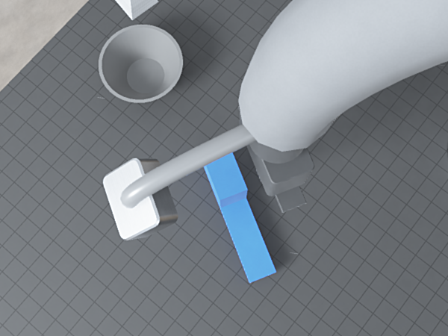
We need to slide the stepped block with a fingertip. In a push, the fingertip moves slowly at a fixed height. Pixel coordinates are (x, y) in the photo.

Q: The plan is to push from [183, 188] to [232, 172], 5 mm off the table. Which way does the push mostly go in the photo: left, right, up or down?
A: right

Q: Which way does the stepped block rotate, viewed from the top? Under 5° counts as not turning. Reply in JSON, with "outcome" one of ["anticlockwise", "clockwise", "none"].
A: {"outcome": "clockwise"}
